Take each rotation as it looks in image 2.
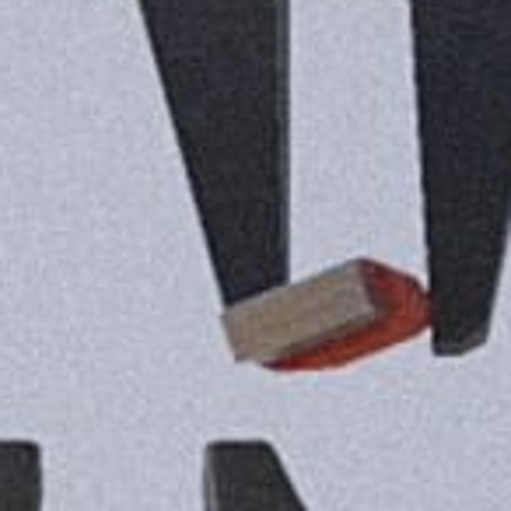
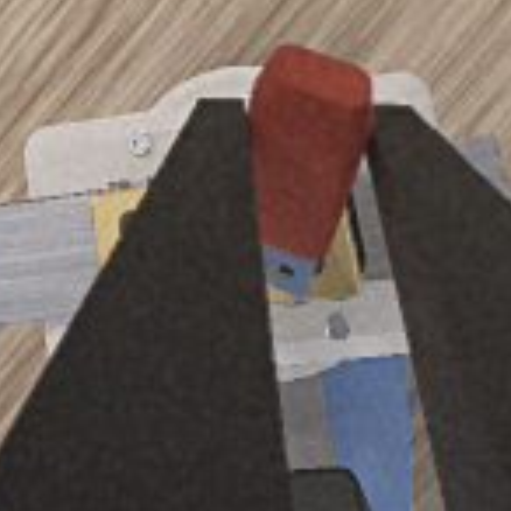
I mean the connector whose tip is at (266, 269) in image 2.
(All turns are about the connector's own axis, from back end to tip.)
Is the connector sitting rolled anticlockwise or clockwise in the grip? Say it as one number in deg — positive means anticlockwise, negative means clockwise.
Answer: -18
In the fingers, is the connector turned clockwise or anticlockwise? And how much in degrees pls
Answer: 18° clockwise
